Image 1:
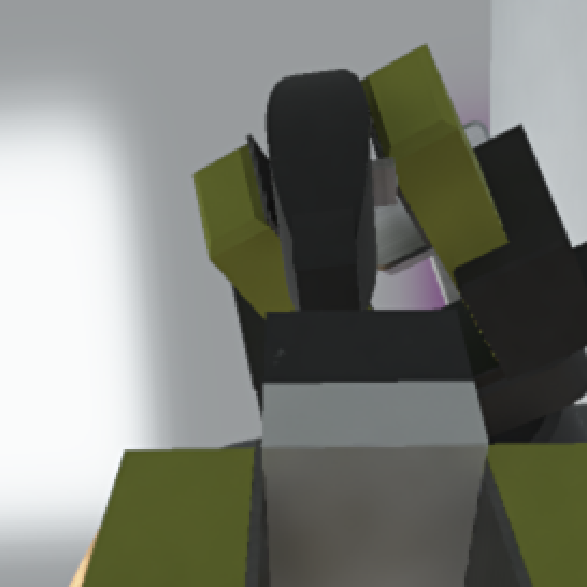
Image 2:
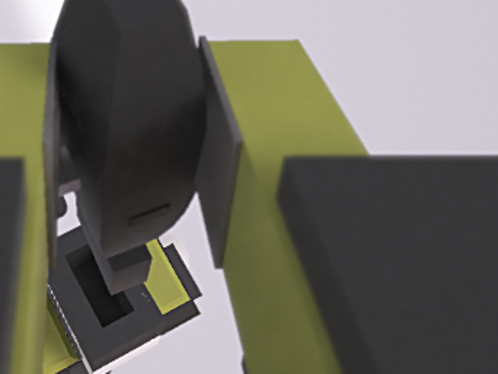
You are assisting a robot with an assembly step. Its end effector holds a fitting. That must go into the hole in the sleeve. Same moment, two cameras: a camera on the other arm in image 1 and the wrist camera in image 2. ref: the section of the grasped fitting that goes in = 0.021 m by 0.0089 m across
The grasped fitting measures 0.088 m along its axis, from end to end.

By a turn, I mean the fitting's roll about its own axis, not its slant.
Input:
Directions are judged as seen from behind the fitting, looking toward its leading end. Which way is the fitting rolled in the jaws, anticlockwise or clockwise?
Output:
anticlockwise

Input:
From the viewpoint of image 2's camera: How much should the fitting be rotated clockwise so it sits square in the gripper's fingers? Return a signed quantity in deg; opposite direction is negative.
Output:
22

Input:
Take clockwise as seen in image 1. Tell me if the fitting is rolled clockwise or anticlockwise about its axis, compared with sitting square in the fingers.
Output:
clockwise
